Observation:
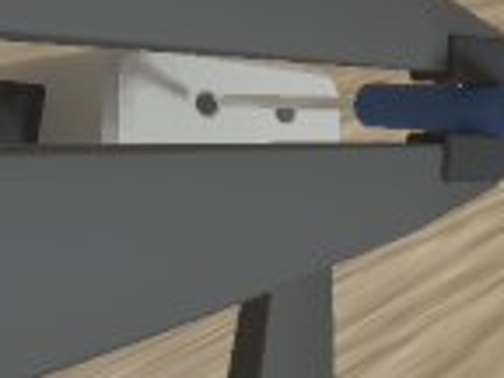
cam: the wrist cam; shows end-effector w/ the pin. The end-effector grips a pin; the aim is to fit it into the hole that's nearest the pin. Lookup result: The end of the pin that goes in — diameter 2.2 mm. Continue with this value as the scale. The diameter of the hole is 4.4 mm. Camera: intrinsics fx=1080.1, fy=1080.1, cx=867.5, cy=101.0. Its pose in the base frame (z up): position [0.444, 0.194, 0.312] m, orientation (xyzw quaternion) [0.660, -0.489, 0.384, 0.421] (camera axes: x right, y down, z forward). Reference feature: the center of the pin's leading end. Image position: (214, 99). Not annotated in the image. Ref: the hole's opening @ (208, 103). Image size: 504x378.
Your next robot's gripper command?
Tilt the pin's tail end 7° up in the image and 5° away from the camera, pivoting on its leading end. Shift the pin 2.8 mm away from the camera. Then slide it straight in.

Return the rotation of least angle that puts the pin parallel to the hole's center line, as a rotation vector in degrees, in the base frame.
[3, 8, -1]

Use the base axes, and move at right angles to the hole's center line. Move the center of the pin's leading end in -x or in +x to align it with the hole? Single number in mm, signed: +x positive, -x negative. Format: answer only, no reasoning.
0.4

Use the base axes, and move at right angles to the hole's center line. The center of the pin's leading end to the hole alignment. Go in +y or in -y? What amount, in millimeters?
-y, 2.8 mm
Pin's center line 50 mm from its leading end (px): (441, 107)
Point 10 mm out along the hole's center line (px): (252, 96)
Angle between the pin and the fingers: 90°
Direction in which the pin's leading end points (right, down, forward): [-0.93, -0.03, 0.37]
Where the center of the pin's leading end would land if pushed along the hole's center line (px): (193, 102)
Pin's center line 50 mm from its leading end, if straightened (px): (456, 64)
